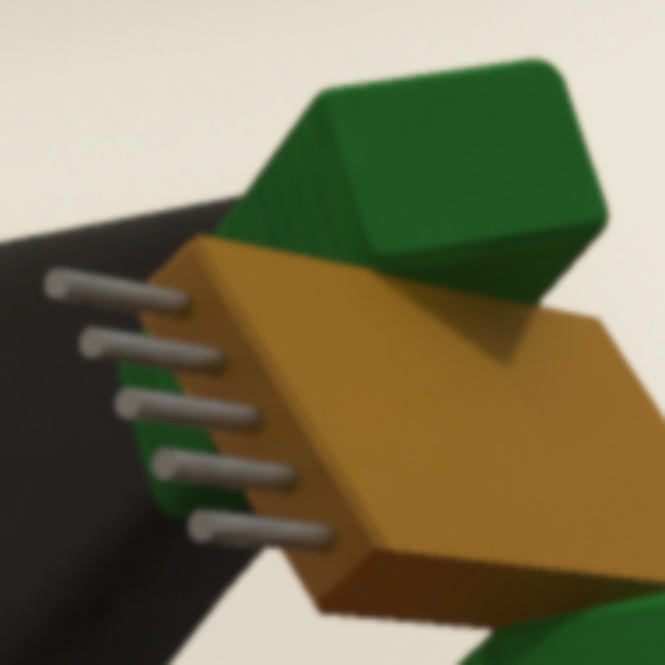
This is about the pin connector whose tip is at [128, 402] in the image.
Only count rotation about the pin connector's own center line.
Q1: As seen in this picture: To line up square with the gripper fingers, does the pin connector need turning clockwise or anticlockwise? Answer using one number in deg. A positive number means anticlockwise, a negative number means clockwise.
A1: -15.3

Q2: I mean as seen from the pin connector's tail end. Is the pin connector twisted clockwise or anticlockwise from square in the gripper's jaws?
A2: Clockwise
